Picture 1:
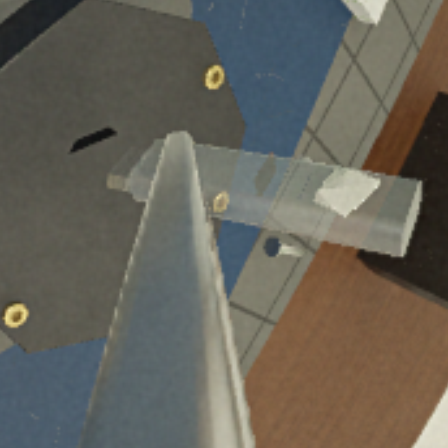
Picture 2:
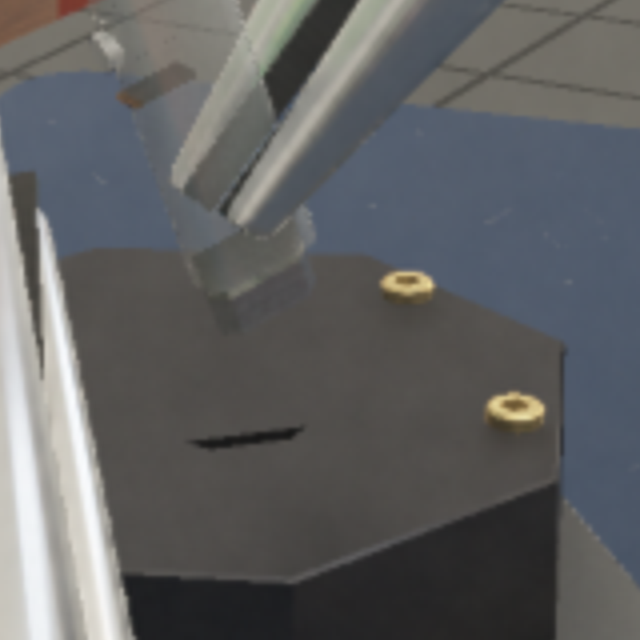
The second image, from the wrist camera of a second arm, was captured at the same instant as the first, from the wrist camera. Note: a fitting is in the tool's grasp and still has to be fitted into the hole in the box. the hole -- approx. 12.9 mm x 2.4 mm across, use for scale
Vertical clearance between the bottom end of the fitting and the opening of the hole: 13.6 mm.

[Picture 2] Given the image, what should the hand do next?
Swing the fitting's tail end 15.8° right and 7.0° away from the camera, pivoting on its leading end. Roll it 13.8° clockwise, as seen from its tail end. Move the fitting 2.8 mm left and 0.7 mm towards the camera. Then slide it straight in.
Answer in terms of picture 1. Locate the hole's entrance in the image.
(93, 138)
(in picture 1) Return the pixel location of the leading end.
(121, 163)
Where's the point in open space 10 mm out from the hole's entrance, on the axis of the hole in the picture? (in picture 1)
(121, 152)
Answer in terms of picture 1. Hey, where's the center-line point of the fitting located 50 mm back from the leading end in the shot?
(386, 213)
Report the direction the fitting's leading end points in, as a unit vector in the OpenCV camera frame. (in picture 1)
[-0.86, -0.18, 0.49]
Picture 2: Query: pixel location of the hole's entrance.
(248, 439)
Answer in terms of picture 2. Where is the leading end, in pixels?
(273, 312)
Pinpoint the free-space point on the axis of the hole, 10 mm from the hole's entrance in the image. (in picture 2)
(245, 348)
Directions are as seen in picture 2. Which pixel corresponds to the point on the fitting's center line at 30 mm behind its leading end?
(181, 50)
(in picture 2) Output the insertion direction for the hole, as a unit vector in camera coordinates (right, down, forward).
[0.06, 0.93, 0.36]
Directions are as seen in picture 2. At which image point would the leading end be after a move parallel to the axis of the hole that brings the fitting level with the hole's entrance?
(276, 435)
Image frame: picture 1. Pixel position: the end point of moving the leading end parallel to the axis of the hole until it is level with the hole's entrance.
(81, 143)
